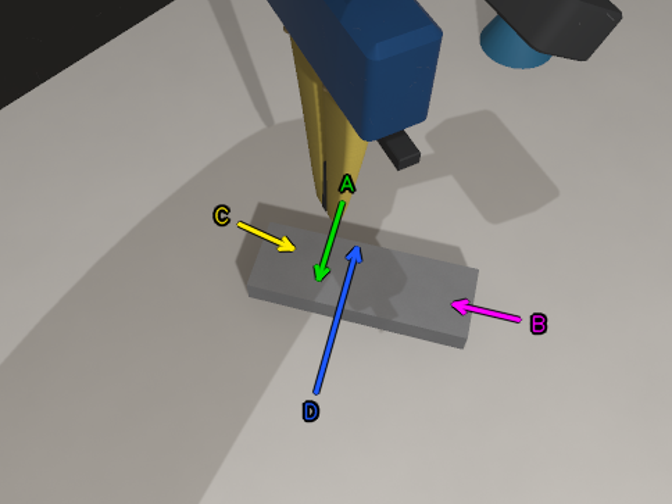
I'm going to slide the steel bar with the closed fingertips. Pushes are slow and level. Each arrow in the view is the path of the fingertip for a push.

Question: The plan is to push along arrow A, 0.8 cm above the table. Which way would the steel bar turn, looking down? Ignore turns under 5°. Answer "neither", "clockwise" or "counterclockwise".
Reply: counterclockwise
